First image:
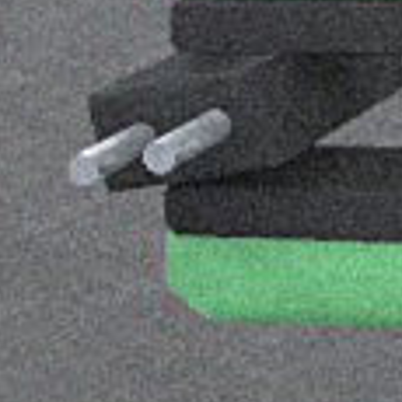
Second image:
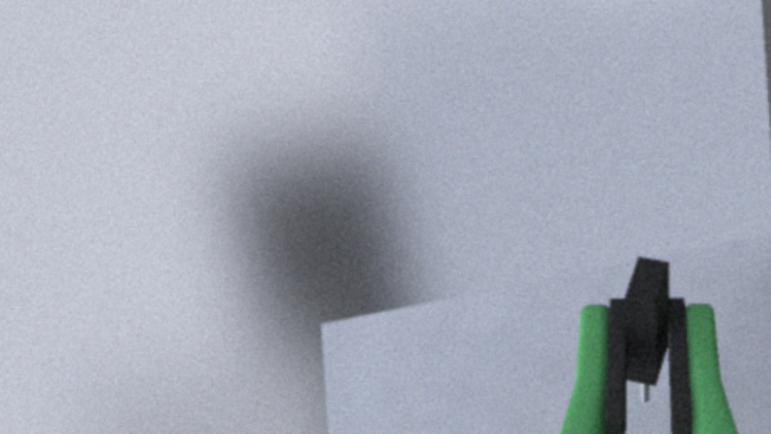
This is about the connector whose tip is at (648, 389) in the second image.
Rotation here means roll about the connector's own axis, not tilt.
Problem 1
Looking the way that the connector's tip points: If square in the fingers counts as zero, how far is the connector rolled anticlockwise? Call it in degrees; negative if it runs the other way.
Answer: -14
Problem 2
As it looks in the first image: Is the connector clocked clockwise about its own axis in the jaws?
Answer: No
